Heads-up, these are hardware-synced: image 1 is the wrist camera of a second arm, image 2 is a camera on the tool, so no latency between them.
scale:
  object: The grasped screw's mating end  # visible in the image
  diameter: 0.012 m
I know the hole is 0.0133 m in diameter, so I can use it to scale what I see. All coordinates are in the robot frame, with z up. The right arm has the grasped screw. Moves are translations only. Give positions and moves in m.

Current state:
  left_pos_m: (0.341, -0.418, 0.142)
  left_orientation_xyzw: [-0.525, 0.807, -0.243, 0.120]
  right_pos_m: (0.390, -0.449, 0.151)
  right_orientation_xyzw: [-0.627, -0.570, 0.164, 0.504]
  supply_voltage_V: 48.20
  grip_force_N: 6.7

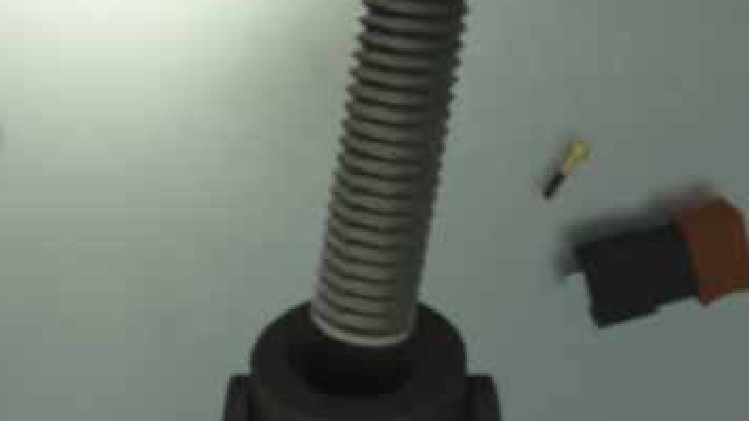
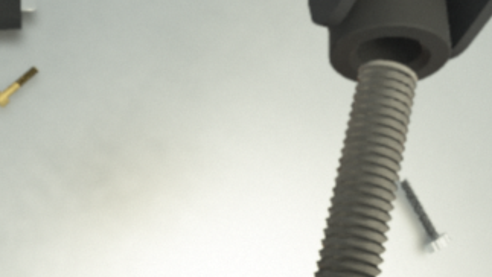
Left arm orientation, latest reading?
[-0.525, 0.807, -0.243, 0.120]
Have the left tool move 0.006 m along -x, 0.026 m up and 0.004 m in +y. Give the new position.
(0.335, -0.414, 0.168)
